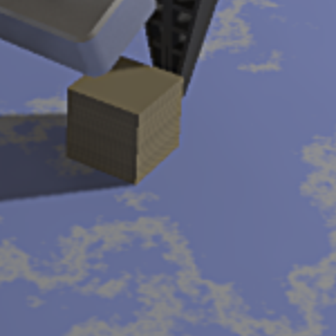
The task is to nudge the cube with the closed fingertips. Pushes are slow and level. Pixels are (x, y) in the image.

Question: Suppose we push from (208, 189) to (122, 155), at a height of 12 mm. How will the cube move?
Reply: It slides, and turns clockwise by about 25° (seen from above).
